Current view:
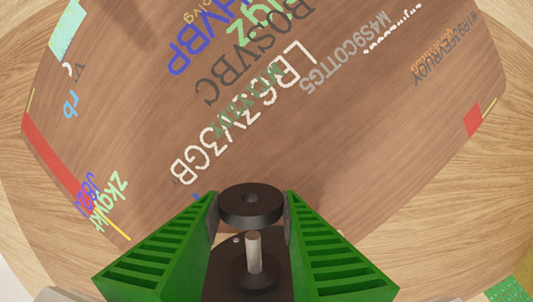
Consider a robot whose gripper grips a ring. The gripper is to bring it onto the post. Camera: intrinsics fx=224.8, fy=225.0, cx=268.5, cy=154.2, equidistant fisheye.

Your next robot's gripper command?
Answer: It's lined up and straight, so slide it straight on.
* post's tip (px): (252, 235)
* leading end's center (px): (251, 210)
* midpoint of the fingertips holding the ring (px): (251, 202)
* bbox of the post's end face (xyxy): [244, 230, 260, 240]
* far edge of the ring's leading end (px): (250, 194)
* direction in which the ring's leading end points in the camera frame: [0.01, 0.94, 0.34]
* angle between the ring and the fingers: 90 degrees
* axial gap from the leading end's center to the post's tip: 18.5 mm
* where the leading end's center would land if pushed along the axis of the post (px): (252, 235)
